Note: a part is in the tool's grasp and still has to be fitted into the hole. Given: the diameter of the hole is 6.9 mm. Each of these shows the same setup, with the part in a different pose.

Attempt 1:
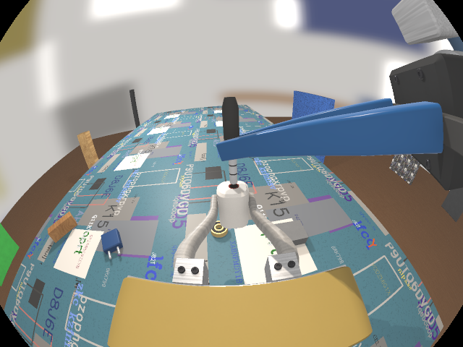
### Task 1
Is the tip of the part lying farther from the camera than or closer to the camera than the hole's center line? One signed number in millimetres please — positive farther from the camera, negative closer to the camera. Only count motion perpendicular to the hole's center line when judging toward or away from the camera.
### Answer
0.0
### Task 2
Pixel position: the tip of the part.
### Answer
[233, 183]
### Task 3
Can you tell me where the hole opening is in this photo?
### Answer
[233, 185]
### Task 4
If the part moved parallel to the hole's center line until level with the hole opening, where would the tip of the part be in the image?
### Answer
[233, 185]
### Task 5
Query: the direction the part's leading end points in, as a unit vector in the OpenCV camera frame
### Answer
[0.05, 0.89, 0.46]

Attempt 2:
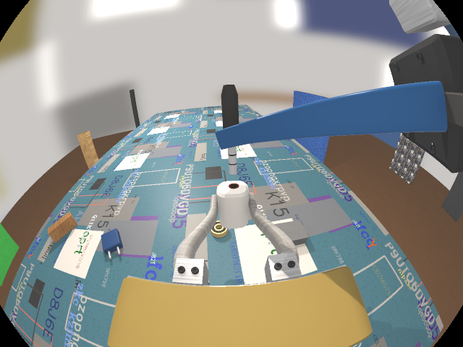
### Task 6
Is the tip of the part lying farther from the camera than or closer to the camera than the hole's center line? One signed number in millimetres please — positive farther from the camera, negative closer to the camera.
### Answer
0.1
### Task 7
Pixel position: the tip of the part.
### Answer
[233, 173]
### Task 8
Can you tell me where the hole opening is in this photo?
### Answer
[233, 185]
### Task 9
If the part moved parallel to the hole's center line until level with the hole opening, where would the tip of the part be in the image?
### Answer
[233, 185]
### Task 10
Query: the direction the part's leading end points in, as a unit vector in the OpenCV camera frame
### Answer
[0.05, 0.89, 0.46]

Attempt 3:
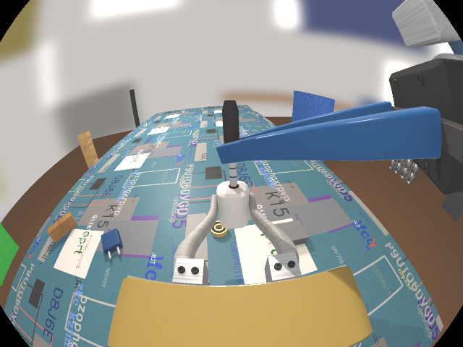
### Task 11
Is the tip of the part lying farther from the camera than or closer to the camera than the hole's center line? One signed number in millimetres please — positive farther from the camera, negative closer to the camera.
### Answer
0.1
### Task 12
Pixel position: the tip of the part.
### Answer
[233, 185]
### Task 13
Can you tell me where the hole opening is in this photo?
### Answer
[233, 185]
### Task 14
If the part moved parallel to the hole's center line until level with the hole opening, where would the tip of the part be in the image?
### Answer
[233, 185]
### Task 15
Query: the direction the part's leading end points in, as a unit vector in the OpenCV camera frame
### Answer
[0.04, 0.89, 0.45]

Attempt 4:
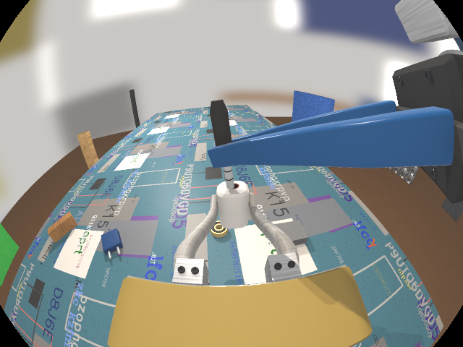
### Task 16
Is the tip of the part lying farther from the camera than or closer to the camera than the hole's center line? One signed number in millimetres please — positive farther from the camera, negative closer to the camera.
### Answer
-4.6
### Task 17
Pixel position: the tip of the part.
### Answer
[230, 187]
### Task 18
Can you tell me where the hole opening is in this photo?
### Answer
[233, 185]
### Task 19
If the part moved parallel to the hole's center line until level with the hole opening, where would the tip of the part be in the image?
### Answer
[230, 189]
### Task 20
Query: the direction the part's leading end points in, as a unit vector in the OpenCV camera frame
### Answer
[0.13, 0.84, 0.52]

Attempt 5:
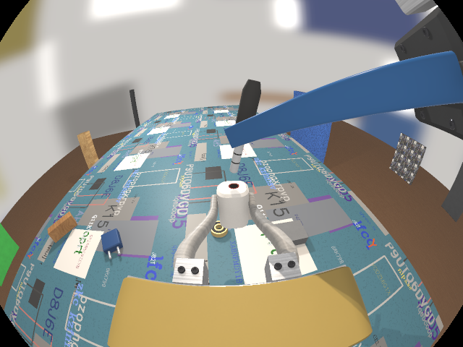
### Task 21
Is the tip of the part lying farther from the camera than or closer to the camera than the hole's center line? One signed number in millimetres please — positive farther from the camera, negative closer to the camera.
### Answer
-3.7
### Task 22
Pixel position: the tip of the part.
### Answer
[233, 171]
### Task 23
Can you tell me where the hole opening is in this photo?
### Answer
[233, 185]
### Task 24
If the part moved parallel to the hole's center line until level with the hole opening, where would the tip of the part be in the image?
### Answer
[234, 188]
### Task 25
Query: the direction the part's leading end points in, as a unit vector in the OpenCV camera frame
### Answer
[-0.18, 0.79, 0.59]

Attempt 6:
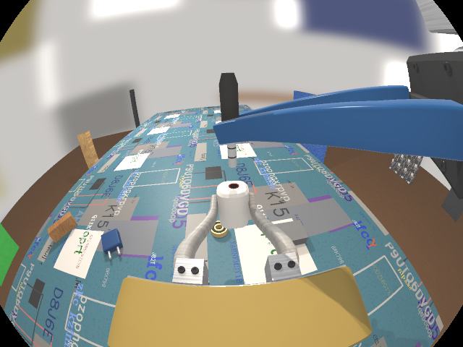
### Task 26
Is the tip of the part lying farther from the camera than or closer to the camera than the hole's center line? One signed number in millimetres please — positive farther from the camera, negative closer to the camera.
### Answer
-2.6
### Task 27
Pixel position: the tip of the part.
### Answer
[232, 166]
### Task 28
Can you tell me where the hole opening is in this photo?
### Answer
[233, 185]
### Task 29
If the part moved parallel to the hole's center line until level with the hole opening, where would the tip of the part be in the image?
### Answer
[233, 187]
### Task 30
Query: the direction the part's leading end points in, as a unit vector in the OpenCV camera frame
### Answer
[0.05, 0.81, 0.59]

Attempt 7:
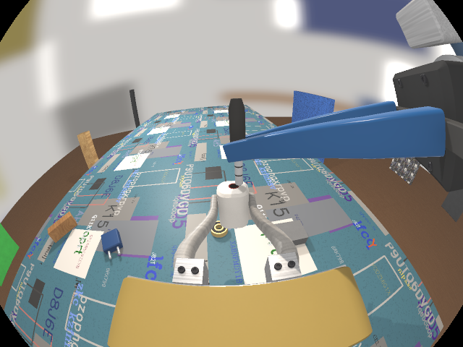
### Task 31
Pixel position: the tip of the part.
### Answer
[239, 184]
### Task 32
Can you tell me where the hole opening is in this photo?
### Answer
[233, 185]
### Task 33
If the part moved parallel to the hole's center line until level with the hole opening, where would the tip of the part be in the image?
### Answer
[239, 185]
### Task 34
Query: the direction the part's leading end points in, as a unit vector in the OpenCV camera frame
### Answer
[0.05, 0.89, 0.46]

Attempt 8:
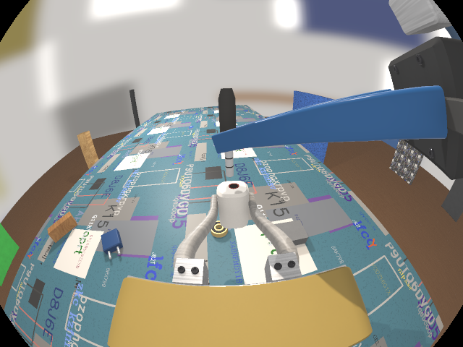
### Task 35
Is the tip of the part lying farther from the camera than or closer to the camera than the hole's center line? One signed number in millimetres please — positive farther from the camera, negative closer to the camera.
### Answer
1.4
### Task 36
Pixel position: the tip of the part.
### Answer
[229, 175]
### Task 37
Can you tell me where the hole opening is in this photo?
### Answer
[233, 185]
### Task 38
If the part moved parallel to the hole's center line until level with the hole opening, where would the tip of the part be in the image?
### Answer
[230, 185]
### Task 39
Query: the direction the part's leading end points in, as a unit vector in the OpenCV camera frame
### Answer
[0.03, 0.85, 0.52]
